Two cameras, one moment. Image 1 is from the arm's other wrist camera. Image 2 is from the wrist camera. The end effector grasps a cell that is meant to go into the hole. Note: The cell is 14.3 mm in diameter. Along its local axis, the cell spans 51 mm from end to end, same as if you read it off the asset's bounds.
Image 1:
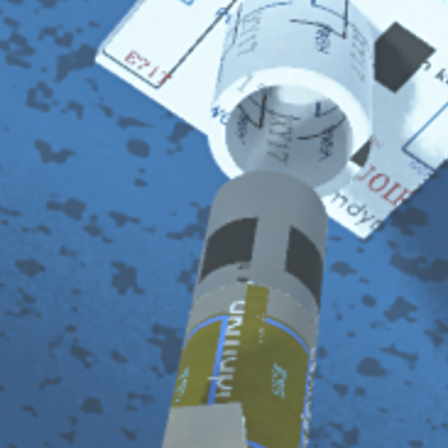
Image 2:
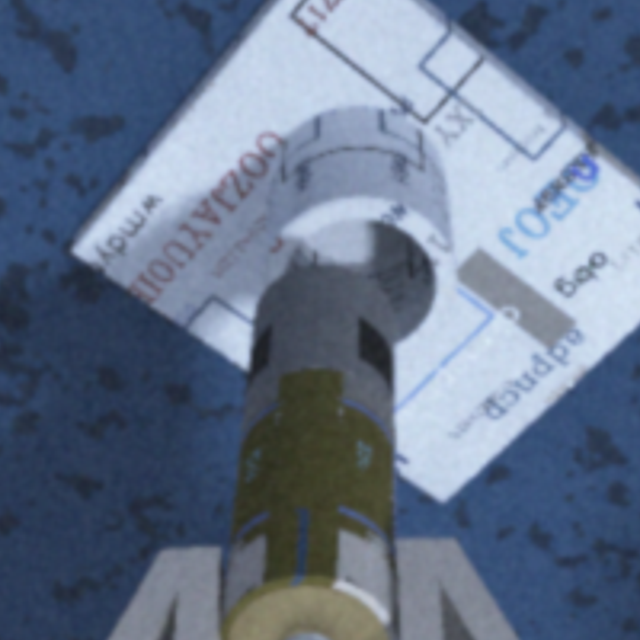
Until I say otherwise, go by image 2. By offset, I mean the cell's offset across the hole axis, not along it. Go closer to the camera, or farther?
Farther.

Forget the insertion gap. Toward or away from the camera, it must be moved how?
Away from the camera

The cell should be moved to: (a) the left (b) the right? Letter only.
b

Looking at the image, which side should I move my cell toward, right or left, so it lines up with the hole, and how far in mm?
Right, 3.8 mm

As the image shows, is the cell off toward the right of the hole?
No
